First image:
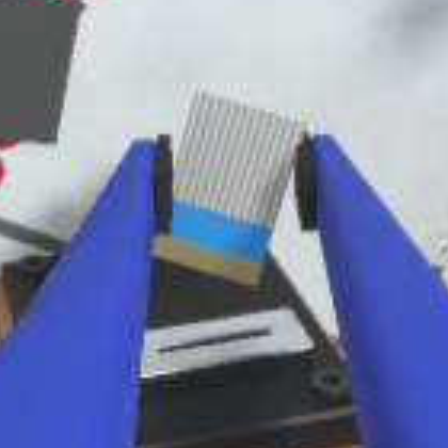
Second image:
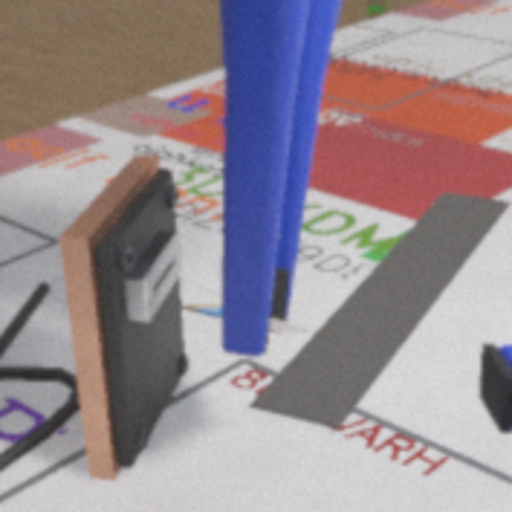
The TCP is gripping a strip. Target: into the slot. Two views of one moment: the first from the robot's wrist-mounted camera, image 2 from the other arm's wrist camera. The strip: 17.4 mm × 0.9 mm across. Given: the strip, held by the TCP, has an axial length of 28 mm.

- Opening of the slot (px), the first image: (215, 340)
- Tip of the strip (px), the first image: (203, 269)
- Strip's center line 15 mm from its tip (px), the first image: (228, 183)
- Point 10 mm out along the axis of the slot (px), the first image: (214, 283)
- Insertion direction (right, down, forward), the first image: [0.01, 0.91, 0.41]
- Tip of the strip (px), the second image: (199, 305)
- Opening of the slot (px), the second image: (164, 275)
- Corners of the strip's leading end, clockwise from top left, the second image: (181, 304), (216, 303), (216, 306), (180, 308)
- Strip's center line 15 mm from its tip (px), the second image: (251, 319)
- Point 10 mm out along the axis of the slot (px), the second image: (204, 278)
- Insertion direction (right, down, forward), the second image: [-0.97, -0.10, 0.23]
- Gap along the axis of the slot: 8.4 mm
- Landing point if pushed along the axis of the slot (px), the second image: (166, 303)
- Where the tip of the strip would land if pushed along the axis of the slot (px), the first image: (204, 315)
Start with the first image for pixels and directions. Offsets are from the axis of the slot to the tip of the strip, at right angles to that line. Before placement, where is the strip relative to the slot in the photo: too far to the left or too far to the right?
It's too far to the left.
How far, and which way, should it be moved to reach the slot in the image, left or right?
1.7 mm right
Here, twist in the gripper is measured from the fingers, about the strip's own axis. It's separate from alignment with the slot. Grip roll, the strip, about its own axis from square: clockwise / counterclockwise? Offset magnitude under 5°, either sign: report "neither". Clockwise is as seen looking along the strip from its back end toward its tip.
Clockwise
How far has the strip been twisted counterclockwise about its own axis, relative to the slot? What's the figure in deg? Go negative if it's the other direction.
-23.8
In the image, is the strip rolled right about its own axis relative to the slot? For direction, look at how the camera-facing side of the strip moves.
No
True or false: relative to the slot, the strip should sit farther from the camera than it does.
False
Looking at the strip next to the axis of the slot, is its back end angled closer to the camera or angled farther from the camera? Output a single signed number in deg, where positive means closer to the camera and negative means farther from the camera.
-5.4
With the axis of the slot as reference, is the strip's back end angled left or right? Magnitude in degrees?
16.2° right
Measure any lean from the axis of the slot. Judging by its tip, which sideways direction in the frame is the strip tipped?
Left
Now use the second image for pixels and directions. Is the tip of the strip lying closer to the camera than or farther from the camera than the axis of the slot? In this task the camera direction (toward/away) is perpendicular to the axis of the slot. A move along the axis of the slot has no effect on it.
Farther
